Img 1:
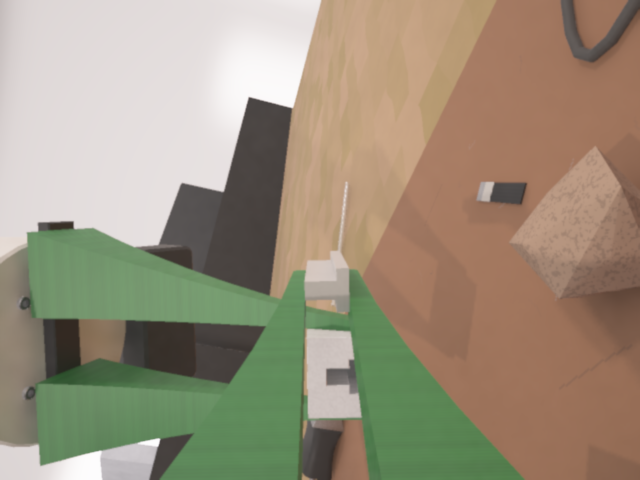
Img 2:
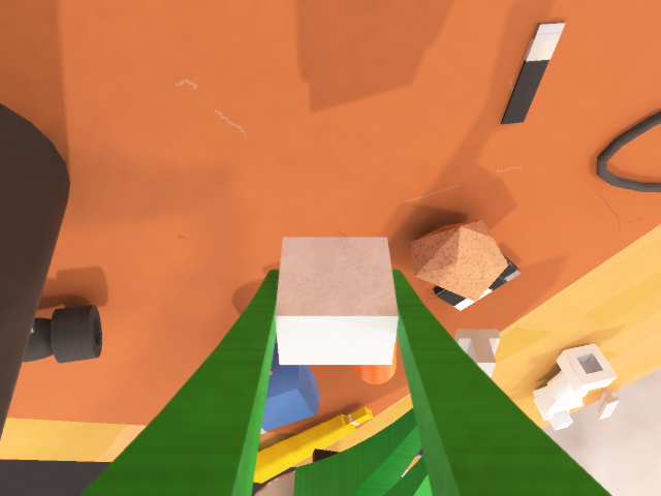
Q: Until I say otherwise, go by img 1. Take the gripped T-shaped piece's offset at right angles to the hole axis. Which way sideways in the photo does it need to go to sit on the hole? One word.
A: right

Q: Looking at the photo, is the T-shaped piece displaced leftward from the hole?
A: Yes

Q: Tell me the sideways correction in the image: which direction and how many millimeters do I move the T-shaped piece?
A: Right, 6.1 mm

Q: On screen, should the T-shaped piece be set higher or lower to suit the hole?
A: lower

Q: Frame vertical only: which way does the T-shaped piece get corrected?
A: Toward the bottom
